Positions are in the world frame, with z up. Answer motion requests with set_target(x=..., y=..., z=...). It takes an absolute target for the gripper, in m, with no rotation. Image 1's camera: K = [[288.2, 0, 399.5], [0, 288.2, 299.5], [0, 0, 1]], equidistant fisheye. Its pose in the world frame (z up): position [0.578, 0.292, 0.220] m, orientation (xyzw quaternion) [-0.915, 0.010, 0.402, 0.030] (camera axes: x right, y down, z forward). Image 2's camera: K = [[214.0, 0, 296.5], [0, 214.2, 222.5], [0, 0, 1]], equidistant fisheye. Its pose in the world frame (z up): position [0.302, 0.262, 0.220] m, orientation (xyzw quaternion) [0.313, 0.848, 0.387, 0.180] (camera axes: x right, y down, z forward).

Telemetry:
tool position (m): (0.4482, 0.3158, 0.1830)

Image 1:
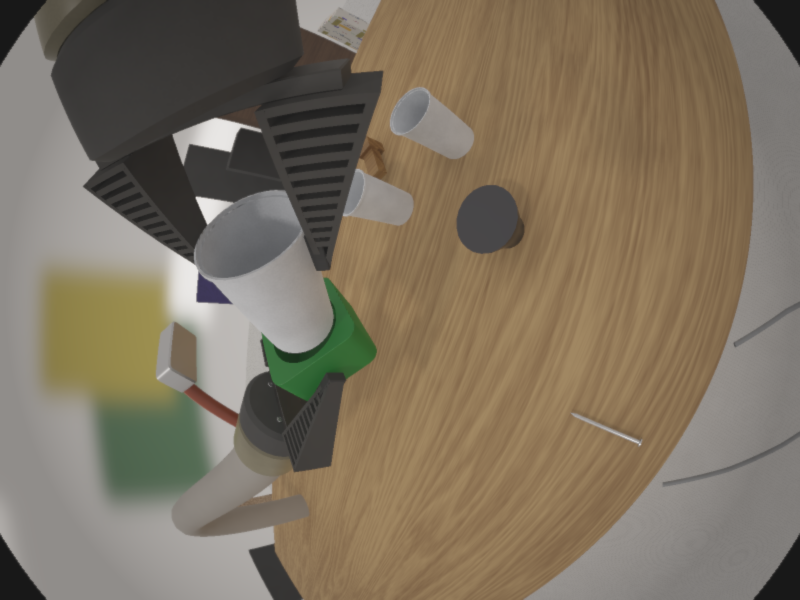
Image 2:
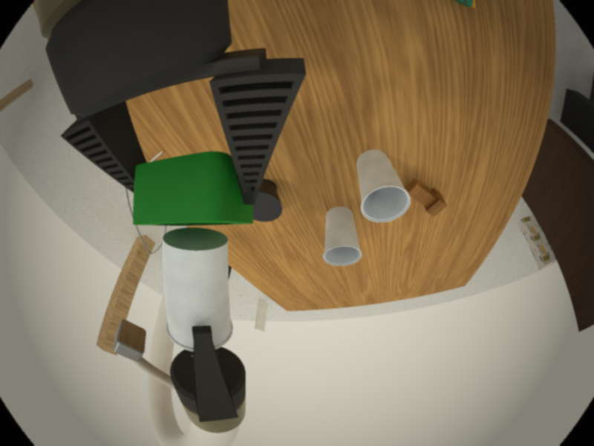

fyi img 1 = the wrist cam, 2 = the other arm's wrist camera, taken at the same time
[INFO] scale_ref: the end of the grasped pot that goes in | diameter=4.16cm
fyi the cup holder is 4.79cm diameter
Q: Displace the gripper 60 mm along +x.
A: set_target(x=0.5082, y=0.3158, z=0.1830)
